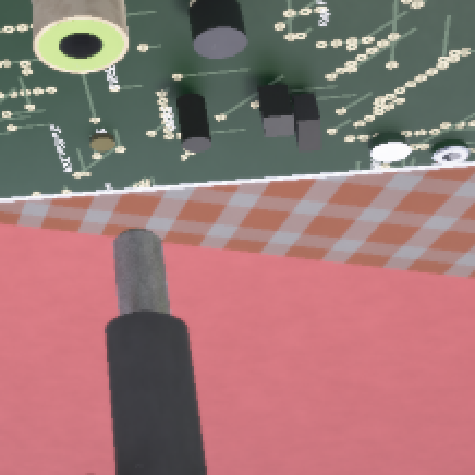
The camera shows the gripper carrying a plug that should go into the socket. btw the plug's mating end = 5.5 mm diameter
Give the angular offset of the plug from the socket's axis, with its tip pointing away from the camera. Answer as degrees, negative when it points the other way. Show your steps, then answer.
If it were straight, the plug would be seen about 62° from end-on
It's seen about 61° from end-on
Its back end leans 62 - 61 = 1° closer to the camera, so its tip points farther from the camera
Answer: 1
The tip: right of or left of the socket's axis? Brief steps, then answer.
Tip at [136, 236], socket at [80, 45]
Gap along the axis ≈ 27.3 mm
Pushed straight in, it lands at [118, 45]
Its miss has a component of 37.6 px right
Scale that way ≈ 7.85 px/mm
Offset = 37.6 / 7.85 = 4.8 mm
Answer: right
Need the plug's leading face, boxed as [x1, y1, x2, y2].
[119, 228, 154, 245]
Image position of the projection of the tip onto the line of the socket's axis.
[93, 235]
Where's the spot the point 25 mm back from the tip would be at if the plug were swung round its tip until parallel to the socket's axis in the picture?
[158, 468]
